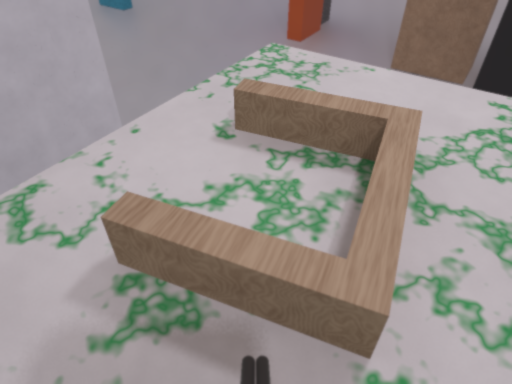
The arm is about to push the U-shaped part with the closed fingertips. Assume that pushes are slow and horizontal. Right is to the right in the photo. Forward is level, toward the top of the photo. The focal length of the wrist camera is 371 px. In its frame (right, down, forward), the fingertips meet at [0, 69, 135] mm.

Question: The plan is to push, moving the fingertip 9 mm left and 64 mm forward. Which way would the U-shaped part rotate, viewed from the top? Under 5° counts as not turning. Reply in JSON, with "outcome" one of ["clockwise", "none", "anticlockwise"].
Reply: {"outcome": "clockwise"}

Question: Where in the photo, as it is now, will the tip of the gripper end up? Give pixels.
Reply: [236, 245]

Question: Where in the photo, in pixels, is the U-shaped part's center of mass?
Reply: [317, 185]

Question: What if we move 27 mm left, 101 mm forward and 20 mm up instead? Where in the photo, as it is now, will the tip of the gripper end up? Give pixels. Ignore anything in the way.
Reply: [205, 167]

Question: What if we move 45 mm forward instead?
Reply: [255, 277]
